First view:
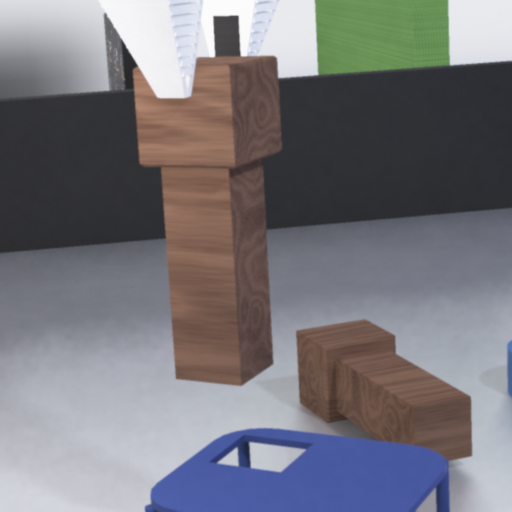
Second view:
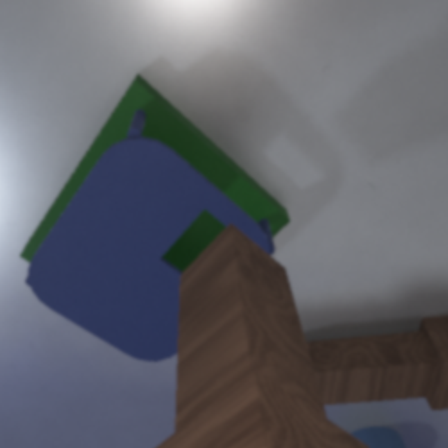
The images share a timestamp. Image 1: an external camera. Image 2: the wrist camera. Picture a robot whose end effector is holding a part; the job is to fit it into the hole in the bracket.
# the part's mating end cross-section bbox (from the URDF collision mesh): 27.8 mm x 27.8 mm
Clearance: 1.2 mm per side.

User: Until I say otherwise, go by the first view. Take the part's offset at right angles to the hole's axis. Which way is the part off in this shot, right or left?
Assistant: It's off to the left.
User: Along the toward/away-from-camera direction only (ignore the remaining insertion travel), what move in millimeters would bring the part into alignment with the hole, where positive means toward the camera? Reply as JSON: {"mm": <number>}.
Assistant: {"mm": 5.8}
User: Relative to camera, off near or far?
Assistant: Far
